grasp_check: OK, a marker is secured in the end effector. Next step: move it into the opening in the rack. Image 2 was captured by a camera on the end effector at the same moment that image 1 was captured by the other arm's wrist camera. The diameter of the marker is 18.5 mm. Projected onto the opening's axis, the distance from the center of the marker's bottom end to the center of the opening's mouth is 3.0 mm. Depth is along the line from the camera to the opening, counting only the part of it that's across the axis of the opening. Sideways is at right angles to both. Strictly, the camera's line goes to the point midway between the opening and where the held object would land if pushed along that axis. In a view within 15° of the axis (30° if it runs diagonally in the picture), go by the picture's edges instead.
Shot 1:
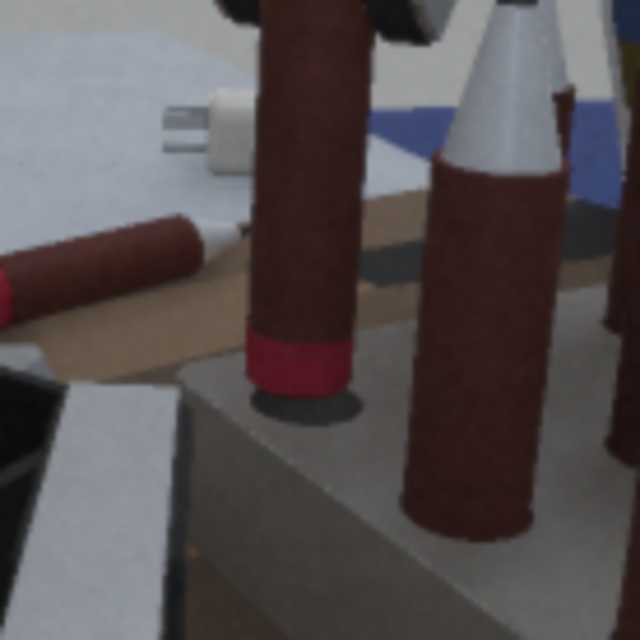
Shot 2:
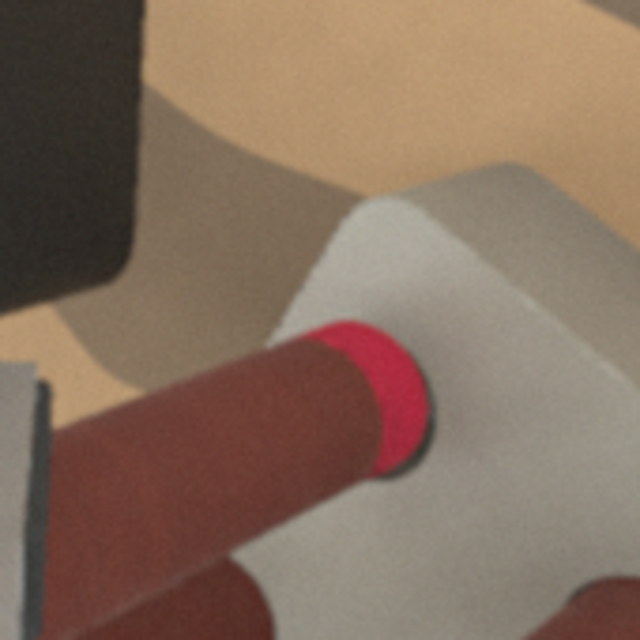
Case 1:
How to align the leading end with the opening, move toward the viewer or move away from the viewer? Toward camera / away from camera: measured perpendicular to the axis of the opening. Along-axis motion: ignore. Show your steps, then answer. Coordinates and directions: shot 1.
Shot 1: leading end at (297, 379), opening at (306, 401)
Shot 2: leading end at (361, 393), opening at (364, 405)
Let g be the gap along the axis, d the offset away from shot 1's camera, and s the offset to the right in shot 1
s ≈ -1.8 mm
In shot 1 it looks 3.7 mm out along the axis: 0.91 g + 0.41 d = 3.7
In shot 2 it looks -0.3 mm out along the axis: 0.58 g - 0.8 d + 0.14 s = -0.3
Solving: g = 3.0 mm, d = 2.3 mm
Answer: Toward

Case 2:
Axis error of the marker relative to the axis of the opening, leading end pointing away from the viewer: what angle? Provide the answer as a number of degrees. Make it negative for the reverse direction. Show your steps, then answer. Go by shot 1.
If it were straight, the marker would be seen about 67° from end-on
It's seen about 67° from end-on
Its tail end leans 67 - 67 = 0°
Answer: 0
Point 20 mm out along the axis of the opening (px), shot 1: (313, 292)
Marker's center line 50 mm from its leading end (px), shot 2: (80, 522)
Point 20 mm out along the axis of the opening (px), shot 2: (268, 449)
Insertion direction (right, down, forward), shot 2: [0.69, -0.20, 0.70]
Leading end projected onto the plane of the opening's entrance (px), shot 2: (374, 387)
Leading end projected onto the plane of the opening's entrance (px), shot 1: (296, 395)
